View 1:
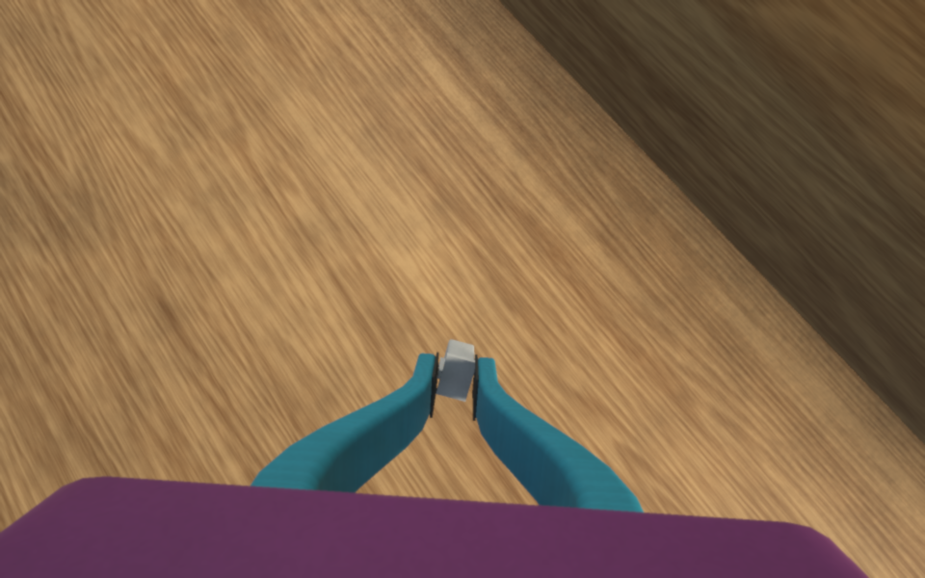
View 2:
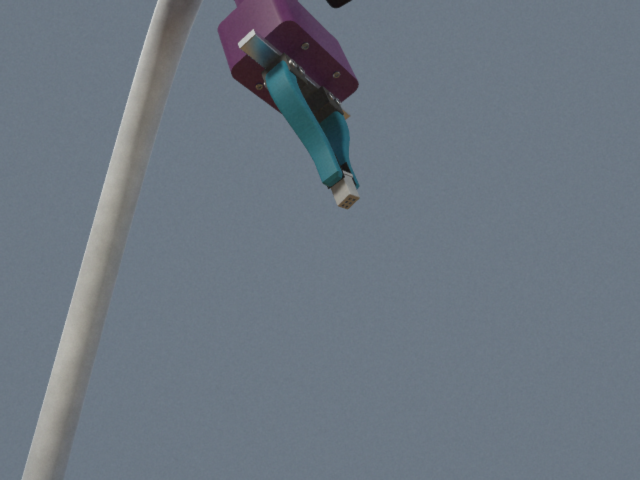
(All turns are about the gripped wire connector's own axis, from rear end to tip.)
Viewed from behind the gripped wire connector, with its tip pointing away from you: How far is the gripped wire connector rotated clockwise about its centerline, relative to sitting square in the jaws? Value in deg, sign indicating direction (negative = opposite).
12
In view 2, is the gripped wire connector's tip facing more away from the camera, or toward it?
Toward
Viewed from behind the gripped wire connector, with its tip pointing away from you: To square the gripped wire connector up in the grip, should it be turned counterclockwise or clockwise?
Counterclockwise
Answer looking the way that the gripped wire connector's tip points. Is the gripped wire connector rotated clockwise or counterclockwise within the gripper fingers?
Clockwise
